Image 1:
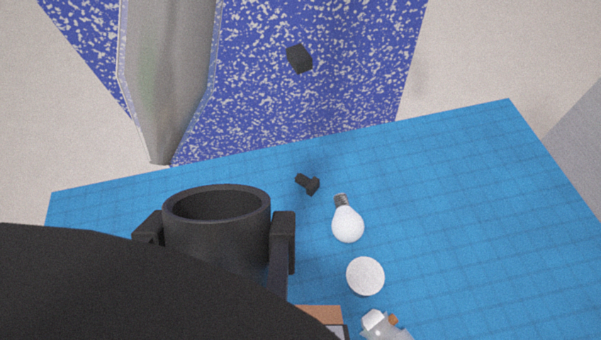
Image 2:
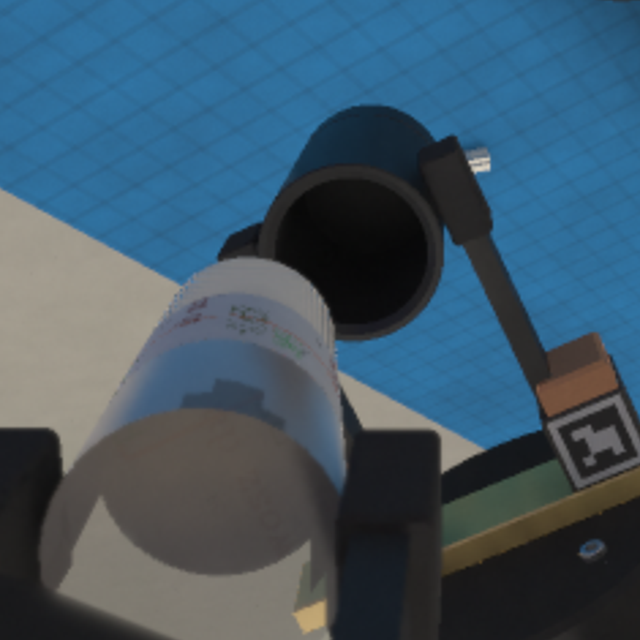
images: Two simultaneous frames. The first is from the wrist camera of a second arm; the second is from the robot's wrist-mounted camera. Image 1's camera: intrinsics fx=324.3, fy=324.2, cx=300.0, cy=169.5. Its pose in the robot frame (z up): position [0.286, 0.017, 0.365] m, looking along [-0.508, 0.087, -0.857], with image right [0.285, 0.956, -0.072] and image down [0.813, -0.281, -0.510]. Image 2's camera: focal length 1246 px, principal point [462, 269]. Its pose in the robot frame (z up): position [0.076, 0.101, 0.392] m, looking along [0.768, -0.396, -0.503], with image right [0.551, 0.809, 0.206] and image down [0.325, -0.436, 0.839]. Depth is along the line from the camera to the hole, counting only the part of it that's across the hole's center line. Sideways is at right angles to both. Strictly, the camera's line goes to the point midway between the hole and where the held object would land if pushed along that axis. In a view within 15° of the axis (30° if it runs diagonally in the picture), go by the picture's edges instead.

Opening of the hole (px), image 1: [218, 199]
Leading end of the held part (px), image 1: [160, 162]
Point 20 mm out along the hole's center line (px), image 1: [214, 136]
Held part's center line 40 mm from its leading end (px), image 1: [172, 24]
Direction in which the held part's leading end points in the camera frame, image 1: [-0.17, 0.97, 0.20]
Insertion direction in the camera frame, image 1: [-0.02, 0.96, 0.28]
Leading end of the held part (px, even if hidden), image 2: [255, 312]
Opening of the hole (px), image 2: [350, 254]
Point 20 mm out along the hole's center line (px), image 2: [341, 289]
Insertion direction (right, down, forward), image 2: [-0.01, -0.29, 0.96]
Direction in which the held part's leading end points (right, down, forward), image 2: [-0.12, -0.16, 0.98]
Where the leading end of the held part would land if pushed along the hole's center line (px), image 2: [265, 291]
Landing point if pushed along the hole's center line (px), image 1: [164, 199]

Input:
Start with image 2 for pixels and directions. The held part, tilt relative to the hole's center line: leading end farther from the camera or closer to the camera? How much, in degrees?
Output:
Farther, 9°

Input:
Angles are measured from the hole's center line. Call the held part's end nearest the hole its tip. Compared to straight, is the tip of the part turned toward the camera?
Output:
No

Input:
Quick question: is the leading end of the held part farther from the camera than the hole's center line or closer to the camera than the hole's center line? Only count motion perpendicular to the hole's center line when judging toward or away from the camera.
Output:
Farther

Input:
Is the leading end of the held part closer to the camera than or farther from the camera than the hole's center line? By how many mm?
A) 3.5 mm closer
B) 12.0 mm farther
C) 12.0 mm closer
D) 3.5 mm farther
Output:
B

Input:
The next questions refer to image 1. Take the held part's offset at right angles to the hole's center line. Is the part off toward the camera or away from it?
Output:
away

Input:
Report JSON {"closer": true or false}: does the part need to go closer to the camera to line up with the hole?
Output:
{"closer": true}
